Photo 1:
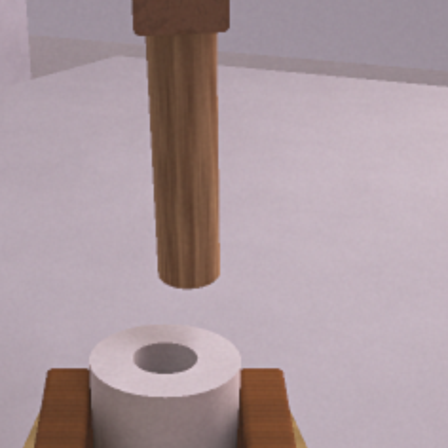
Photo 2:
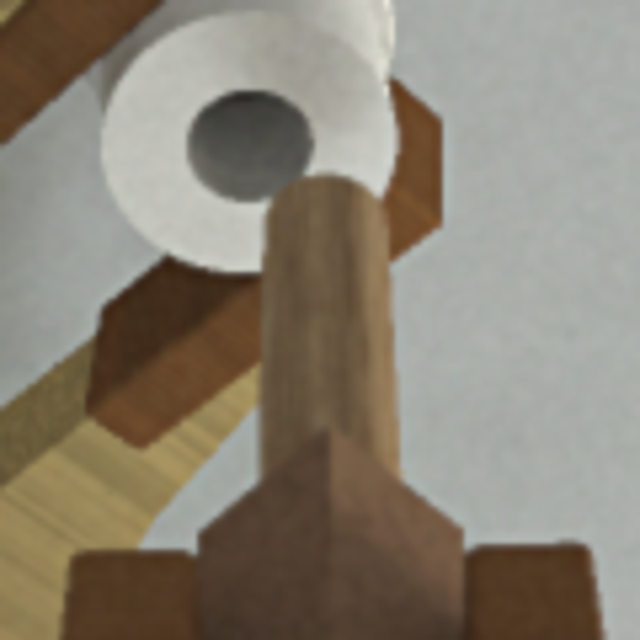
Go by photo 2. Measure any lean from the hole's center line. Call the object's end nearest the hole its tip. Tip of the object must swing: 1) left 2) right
1

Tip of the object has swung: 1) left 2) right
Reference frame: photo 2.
2

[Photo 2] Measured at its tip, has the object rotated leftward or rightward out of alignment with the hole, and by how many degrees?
Rightward, 4.1°

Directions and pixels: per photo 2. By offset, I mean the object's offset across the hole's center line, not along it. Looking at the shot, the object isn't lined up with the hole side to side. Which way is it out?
Right
